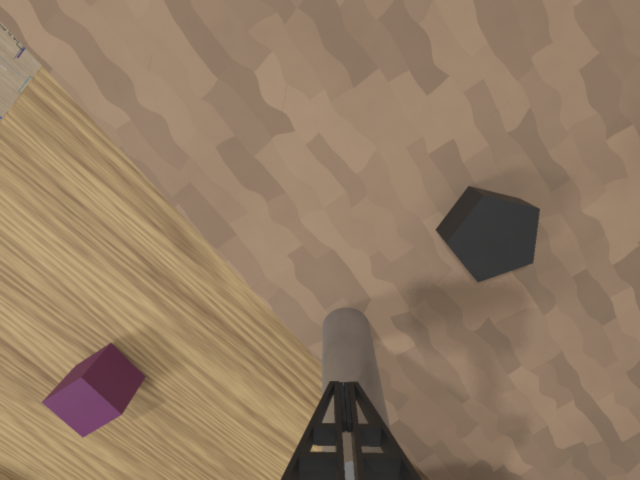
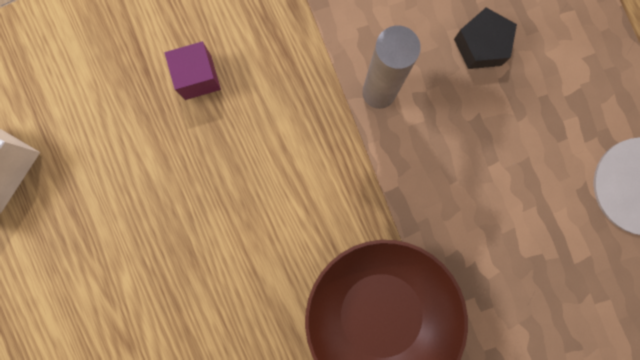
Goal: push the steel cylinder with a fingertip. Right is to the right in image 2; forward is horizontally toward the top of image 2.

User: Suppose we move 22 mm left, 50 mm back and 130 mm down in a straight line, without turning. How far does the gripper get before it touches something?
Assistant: About 63 mm
